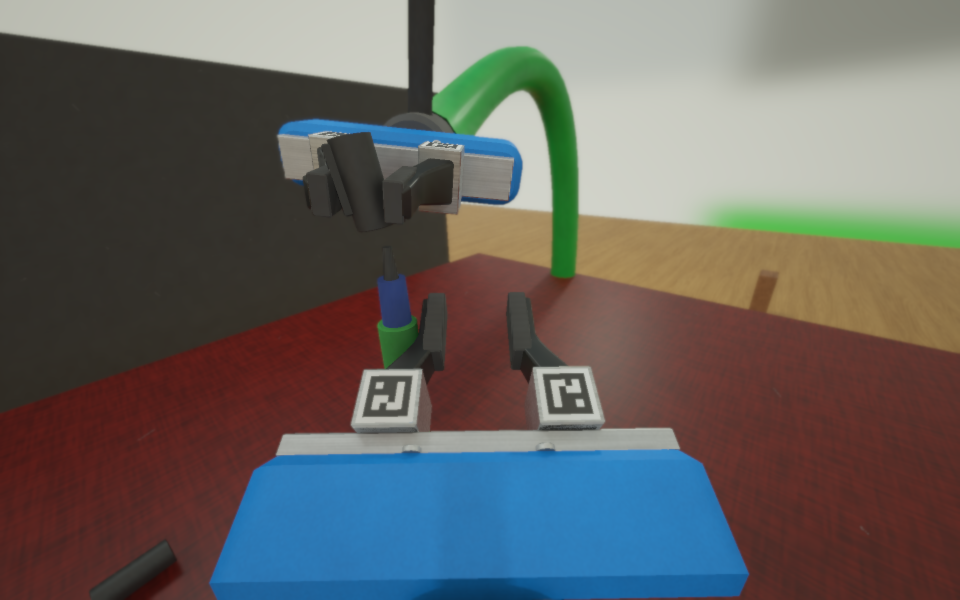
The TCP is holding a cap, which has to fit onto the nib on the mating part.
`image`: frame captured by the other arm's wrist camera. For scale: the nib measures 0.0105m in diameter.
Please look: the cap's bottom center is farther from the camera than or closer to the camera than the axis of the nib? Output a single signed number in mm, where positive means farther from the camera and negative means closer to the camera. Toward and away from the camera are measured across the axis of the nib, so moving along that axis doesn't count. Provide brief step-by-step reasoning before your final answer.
Bottom at (377,226), nib at (386,246)
Gap along the axis ≈ 5.2 mm
Pushed straight on, it lands at (379,241)
Its miss has a component of 6.4 px farther from the camera
Scale that way ≈ 0.66 px/mm
Offset = 6.4 / 0.66 = 9.7 mm
Answer: 9.7

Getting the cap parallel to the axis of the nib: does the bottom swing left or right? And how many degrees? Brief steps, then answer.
Bottom at (377,226)
20 mm back along its center line: (358,167)
If it were straight, that would be at (368,166)
The difference has a component of 9.7 px left
At about 3.17 px/mm, that's 9.7 / 3.17 = 3.1 mm
Its upper end leans asin(3.1 / 20) = 9° that way, so its bottom points right
Answer: 9° left
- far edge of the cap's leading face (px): (377,224)
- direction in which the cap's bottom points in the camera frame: [0.19, 0.90, 0.39]
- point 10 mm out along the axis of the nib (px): (382,216)
